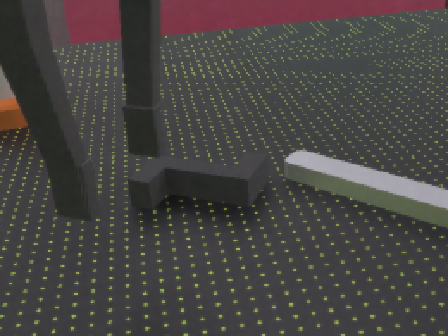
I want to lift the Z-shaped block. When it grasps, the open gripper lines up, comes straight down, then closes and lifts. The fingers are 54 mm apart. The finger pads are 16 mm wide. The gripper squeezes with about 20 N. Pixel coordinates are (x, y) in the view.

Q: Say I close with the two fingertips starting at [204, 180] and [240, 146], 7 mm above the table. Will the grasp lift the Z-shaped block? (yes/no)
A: no
